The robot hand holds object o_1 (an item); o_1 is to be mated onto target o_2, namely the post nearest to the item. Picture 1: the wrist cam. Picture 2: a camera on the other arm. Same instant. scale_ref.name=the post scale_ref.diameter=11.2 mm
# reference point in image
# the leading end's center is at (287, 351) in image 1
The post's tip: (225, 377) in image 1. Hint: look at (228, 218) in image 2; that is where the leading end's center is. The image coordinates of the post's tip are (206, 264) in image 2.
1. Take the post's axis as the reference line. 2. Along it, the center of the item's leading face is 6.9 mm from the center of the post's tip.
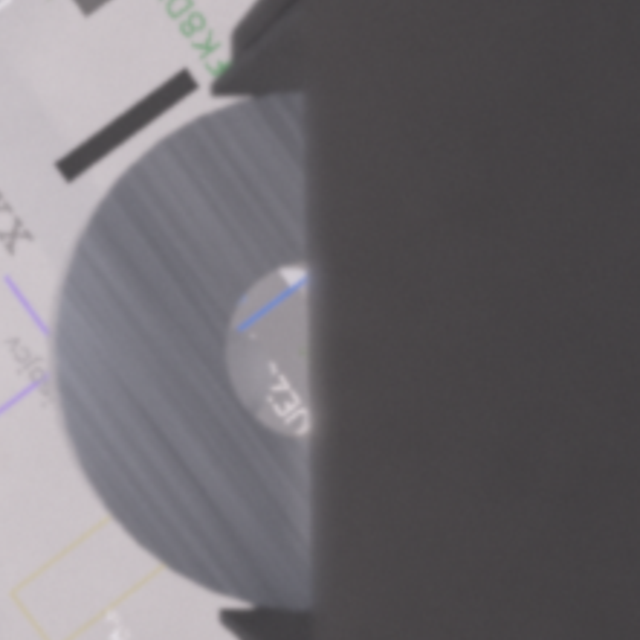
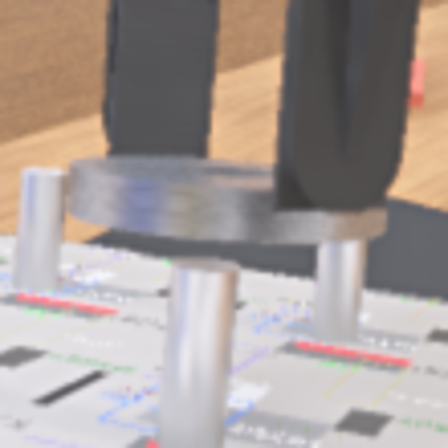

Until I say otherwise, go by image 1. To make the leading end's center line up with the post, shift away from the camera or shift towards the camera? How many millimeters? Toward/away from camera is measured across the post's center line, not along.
4.7 mm towards

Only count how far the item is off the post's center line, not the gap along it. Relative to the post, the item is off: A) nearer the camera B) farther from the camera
B

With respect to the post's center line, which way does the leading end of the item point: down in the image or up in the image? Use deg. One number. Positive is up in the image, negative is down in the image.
-2

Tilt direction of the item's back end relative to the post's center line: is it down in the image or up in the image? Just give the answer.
up

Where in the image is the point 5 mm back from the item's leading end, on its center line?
(302, 350)

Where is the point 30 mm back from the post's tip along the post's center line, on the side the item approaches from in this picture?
(310, 393)

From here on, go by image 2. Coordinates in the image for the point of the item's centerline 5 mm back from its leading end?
(230, 188)

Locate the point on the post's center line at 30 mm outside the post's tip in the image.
(223, 80)

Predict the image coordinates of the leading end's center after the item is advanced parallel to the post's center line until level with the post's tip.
(224, 259)

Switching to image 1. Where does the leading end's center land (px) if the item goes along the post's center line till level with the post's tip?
(269, 349)

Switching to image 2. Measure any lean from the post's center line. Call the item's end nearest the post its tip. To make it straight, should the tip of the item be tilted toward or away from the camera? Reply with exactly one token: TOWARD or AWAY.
AWAY

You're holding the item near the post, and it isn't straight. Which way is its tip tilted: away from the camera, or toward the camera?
toward

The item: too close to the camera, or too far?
Too far

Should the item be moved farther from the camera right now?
No
